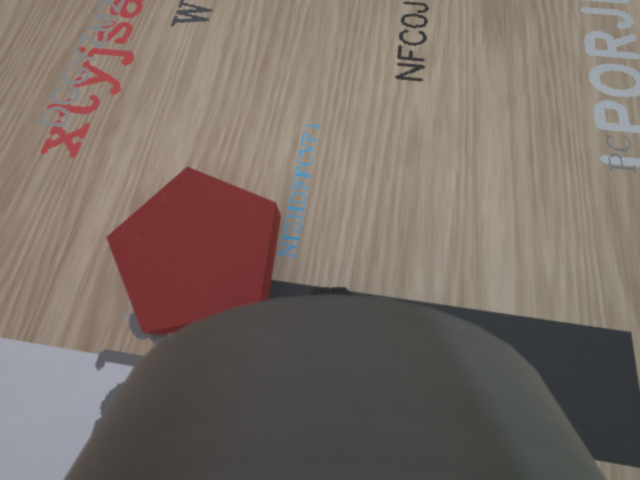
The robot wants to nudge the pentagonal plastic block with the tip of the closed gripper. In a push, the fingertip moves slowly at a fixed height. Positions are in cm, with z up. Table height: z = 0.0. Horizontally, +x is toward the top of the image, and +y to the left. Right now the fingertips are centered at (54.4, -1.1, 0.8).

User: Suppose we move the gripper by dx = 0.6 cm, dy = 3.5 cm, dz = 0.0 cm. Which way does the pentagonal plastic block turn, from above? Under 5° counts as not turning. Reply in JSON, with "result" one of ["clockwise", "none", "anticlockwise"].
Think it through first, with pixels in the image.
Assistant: The push goes from (330, 293) to (227, 276).
In the image, it goes mostly left.
The center of mass is at (201, 250).
The push's line passes below the center of mass.
Pushing left, below the center of mass, turns it clockwise.
Answer: {"result": "clockwise"}

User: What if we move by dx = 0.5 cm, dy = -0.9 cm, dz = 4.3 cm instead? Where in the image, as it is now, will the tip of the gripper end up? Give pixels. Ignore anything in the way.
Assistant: (372, 238)

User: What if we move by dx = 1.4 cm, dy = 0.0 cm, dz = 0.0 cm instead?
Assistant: (330, 252)

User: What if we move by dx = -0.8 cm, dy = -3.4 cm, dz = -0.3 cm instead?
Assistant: (433, 317)

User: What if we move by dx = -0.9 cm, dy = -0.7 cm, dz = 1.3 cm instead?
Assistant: (355, 316)
